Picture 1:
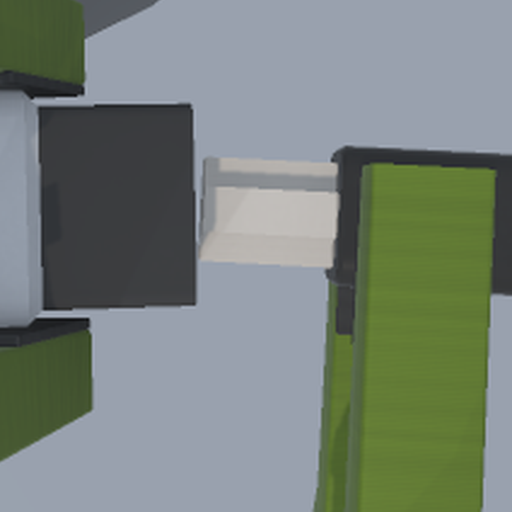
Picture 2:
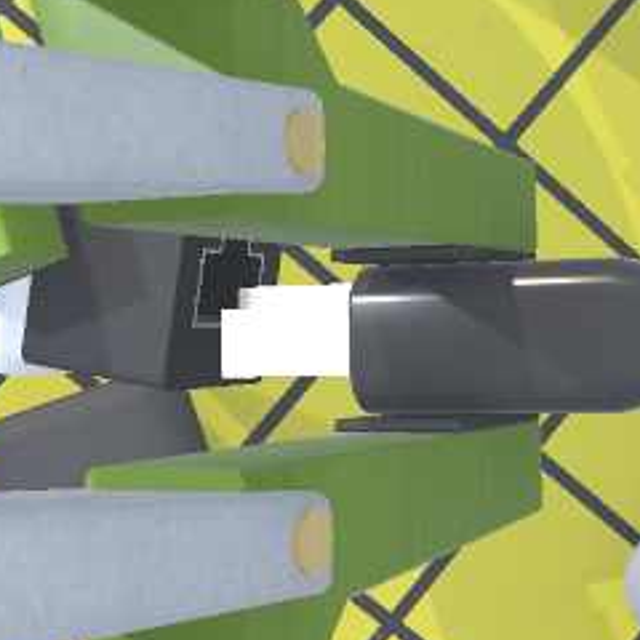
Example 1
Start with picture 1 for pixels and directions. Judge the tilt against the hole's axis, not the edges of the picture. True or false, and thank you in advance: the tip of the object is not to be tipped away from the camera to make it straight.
True
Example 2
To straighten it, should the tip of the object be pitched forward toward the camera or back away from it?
The tip should be pitched forward toward the camera.
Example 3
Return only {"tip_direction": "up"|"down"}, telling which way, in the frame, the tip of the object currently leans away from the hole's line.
{"tip_direction": "up"}
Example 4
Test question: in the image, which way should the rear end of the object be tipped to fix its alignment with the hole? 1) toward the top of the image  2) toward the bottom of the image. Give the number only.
1
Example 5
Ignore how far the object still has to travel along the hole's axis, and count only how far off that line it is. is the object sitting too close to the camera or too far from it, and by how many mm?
too far from the camera, 4.9 mm
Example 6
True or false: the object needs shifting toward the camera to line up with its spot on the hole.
True
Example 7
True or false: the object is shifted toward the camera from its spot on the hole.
False
